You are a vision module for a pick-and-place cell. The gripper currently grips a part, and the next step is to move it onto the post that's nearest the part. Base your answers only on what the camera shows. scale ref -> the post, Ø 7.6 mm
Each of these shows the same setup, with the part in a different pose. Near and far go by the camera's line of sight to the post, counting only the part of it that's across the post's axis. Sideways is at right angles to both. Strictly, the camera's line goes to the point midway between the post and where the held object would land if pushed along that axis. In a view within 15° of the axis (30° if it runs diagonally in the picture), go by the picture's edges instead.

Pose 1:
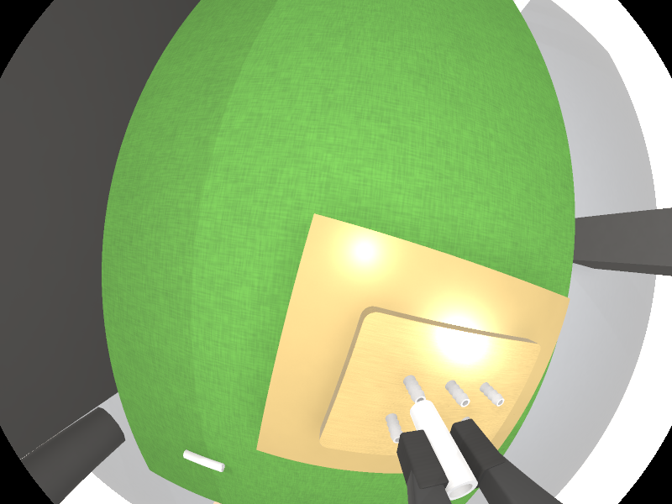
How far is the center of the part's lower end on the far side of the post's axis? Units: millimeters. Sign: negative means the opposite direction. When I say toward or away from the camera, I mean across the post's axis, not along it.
-4.0

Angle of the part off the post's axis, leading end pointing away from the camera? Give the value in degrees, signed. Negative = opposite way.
0.6

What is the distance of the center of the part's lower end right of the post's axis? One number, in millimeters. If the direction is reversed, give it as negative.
-1.5

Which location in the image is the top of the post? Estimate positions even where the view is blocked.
(420, 400)

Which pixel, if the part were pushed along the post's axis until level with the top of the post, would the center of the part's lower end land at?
(415, 397)

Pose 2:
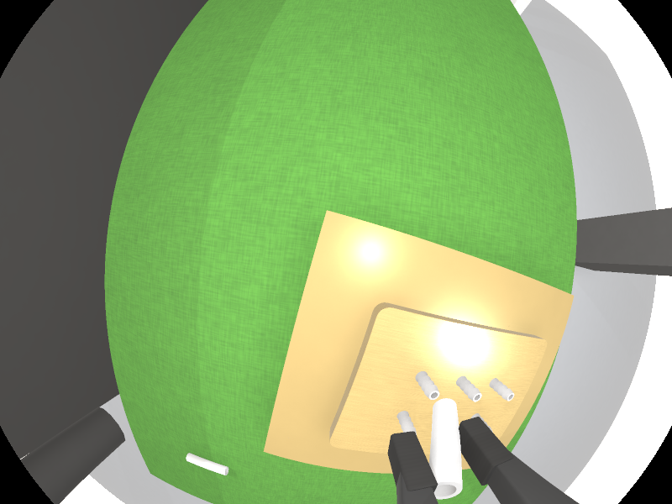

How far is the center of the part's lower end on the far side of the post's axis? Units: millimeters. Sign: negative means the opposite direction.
1.1

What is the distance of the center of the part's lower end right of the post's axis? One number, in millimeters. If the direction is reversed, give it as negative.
0.8

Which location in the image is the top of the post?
(434, 395)

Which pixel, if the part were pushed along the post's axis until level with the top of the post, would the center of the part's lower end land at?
(436, 395)

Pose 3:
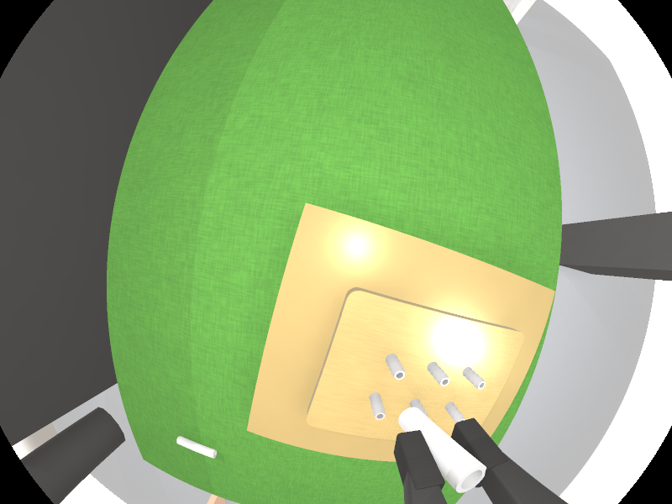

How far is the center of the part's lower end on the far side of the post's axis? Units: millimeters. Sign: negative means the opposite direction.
9.3

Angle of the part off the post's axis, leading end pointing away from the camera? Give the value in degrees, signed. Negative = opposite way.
4.6

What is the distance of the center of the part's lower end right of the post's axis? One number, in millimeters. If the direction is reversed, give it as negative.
-4.6

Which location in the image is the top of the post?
(399, 375)

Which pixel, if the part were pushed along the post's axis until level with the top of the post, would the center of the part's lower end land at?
(397, 390)

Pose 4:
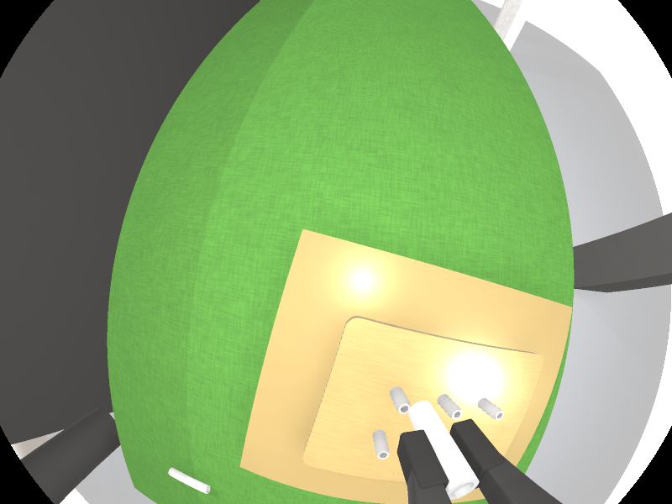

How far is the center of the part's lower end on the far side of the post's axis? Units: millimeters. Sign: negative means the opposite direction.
3.3

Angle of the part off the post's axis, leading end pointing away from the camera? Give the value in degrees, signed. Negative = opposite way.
-10.8

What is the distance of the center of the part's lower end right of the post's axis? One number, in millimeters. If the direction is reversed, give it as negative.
6.0

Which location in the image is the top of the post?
(404, 409)

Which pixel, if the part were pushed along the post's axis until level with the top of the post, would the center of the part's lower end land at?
(418, 407)

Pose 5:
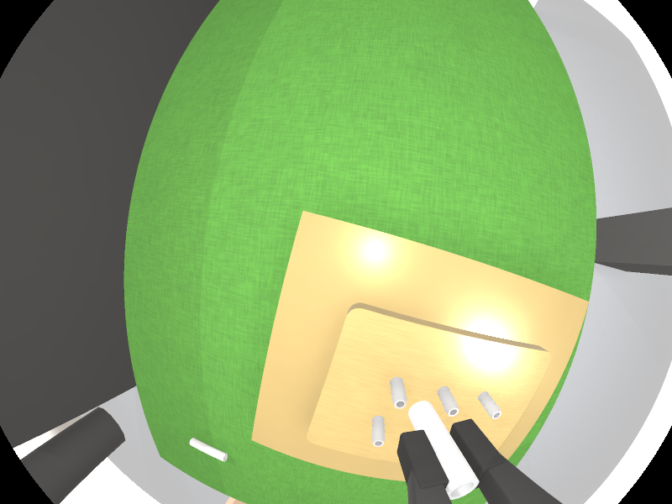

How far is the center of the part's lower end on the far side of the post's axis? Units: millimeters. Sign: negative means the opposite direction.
3.3

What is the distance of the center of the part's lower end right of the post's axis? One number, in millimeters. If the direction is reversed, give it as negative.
8.4

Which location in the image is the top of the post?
(400, 404)

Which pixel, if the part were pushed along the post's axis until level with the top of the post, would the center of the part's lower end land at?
(418, 404)

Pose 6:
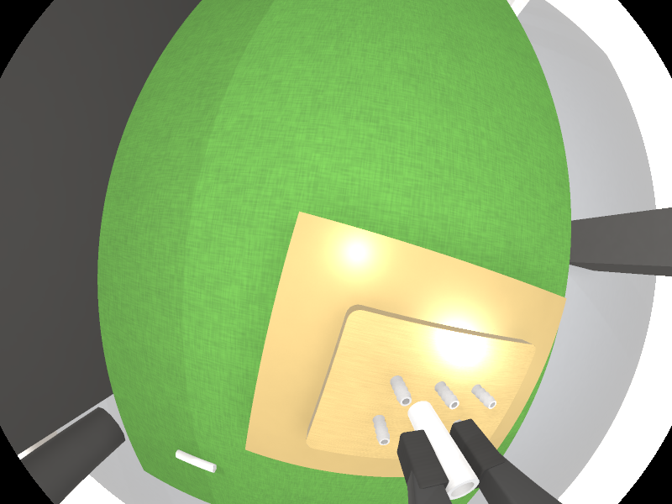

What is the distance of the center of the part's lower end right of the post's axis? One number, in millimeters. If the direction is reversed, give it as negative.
3.9

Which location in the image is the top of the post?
(406, 401)

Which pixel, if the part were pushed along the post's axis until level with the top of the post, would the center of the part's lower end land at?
(414, 400)

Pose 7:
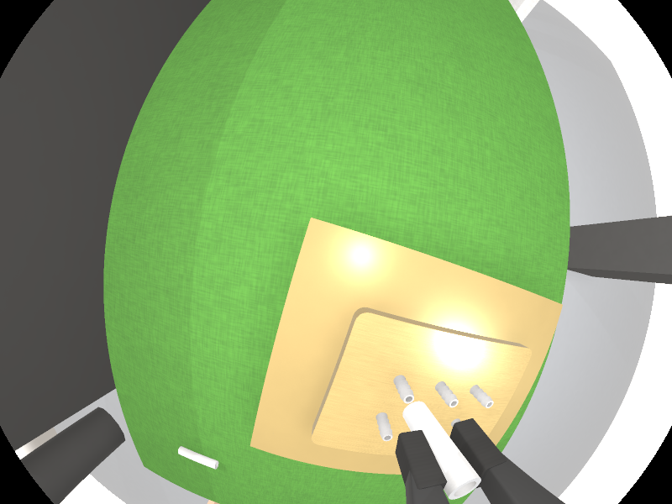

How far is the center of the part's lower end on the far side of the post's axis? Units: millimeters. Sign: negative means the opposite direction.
-4.6

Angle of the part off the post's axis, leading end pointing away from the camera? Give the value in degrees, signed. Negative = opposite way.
-2.8

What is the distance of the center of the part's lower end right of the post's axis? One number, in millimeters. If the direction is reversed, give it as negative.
-0.1

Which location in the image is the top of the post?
(408, 399)

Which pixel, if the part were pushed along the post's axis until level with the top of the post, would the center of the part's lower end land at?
(405, 393)

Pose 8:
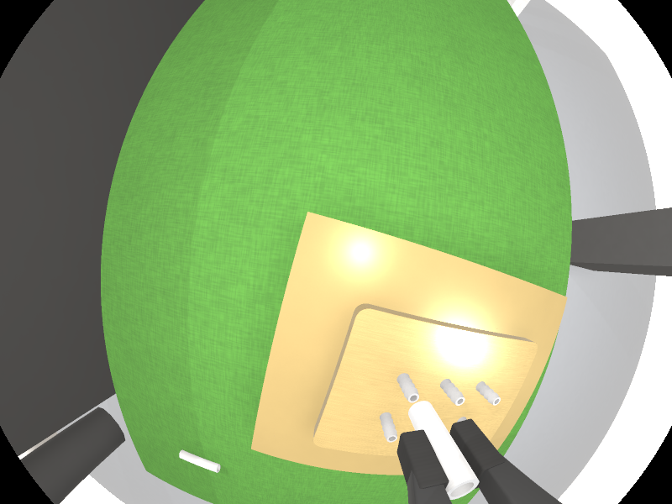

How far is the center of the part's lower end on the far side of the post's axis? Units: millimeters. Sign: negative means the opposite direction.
0.0

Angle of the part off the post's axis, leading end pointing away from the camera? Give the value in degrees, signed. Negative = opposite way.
0.0

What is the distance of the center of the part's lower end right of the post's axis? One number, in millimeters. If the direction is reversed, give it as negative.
0.0

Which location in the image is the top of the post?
(413, 398)

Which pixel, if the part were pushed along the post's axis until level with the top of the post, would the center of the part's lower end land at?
(413, 398)
